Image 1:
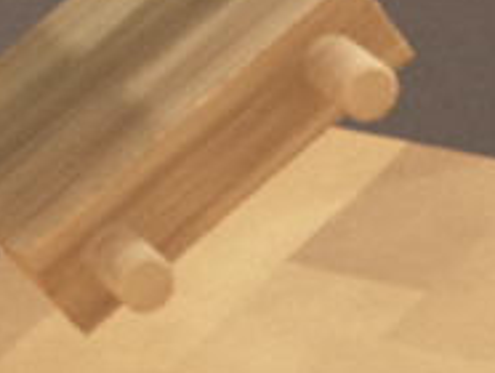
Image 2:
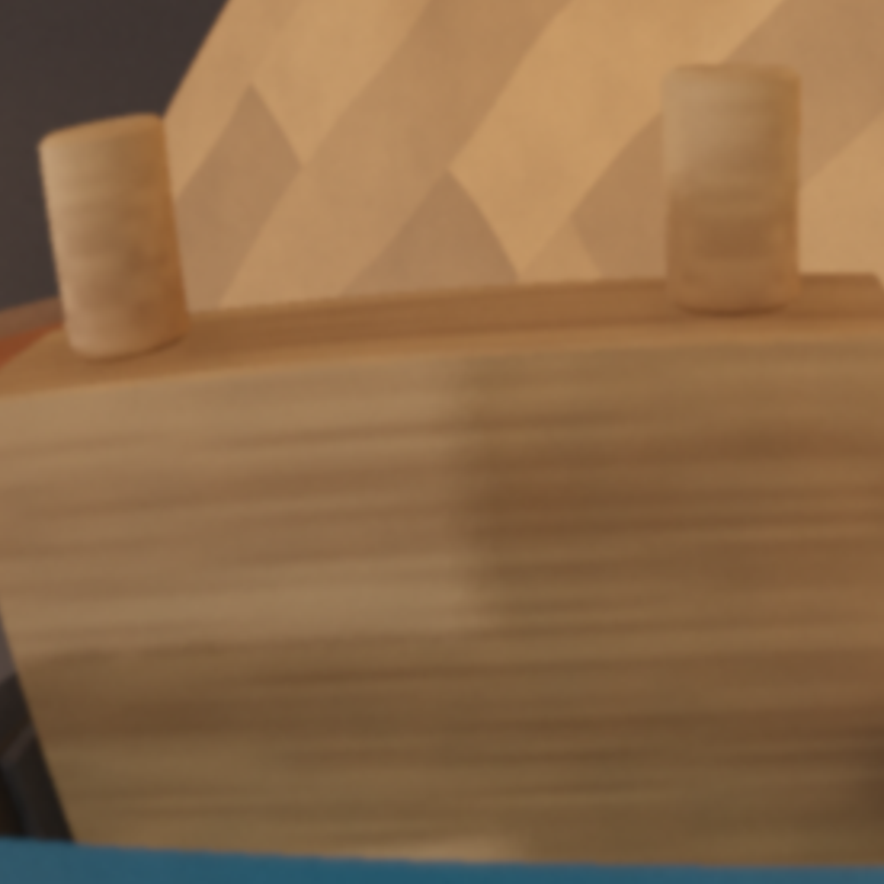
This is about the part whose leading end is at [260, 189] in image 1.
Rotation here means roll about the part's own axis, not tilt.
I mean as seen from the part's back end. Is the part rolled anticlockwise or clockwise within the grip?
Clockwise

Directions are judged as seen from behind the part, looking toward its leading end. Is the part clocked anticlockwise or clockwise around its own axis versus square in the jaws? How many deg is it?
Clockwise, 5 deg
